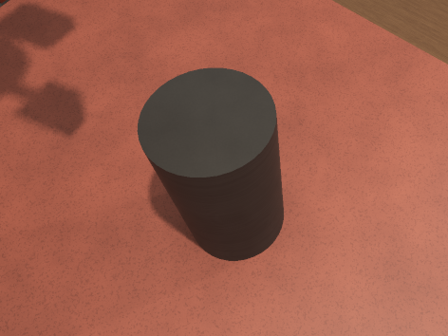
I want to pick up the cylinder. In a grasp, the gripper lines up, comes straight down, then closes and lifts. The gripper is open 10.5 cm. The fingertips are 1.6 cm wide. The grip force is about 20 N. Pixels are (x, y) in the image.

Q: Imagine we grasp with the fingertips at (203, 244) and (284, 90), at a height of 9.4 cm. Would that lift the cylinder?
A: Yes
